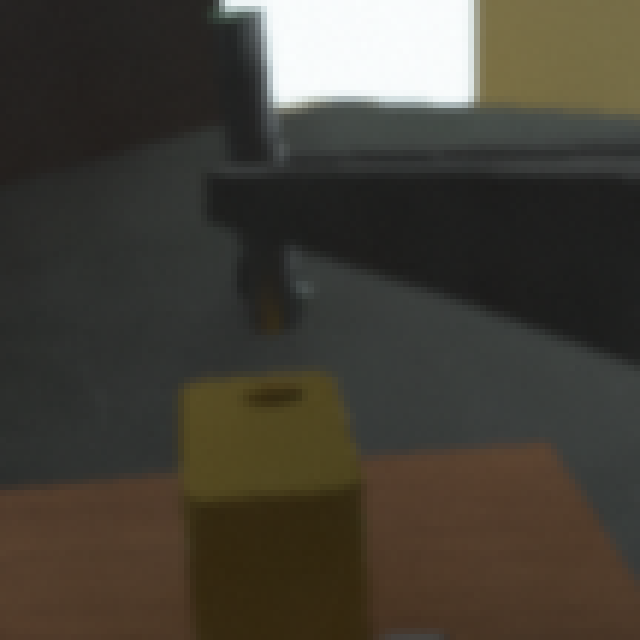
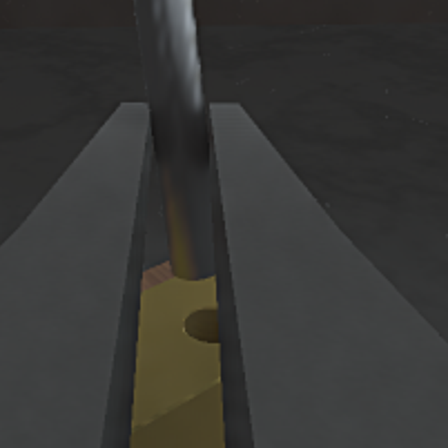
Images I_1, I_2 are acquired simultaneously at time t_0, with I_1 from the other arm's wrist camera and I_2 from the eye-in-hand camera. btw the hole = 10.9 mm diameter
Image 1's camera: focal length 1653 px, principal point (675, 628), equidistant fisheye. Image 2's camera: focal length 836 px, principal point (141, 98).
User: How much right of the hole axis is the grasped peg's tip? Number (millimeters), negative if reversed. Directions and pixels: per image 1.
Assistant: 1
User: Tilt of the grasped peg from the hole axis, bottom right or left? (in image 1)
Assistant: right
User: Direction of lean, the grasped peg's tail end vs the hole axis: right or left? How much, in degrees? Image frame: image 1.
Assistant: left, 4°
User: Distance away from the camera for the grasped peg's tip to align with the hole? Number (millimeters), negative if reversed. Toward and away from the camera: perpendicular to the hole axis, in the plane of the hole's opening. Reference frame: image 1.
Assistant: 5
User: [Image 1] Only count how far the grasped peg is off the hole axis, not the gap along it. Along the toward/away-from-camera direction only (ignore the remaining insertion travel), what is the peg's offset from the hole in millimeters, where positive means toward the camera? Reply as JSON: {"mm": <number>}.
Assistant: {"mm": 5}
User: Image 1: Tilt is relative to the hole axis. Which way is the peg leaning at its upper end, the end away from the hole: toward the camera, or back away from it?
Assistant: Toward the camera
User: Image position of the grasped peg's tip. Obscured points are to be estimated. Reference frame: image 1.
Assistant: (275, 324)
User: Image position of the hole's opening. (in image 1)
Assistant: (272, 395)
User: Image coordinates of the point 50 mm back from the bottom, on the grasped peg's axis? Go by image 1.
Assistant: (240, 36)
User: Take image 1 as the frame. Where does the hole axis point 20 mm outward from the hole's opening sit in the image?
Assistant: (266, 284)
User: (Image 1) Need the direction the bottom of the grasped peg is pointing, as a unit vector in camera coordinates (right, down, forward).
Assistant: [0.02, 0.84, 0.54]
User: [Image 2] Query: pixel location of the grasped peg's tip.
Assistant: (196, 266)
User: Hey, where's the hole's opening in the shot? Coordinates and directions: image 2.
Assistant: (214, 323)
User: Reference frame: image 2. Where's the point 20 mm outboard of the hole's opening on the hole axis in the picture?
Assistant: (216, 224)
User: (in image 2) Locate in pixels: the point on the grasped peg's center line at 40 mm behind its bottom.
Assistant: (167, 39)
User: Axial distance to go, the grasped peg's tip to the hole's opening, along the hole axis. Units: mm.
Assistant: 14 mm
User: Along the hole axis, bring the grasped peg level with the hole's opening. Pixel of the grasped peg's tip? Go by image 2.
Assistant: (195, 338)
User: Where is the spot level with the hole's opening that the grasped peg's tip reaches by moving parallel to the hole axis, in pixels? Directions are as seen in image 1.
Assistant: (280, 404)
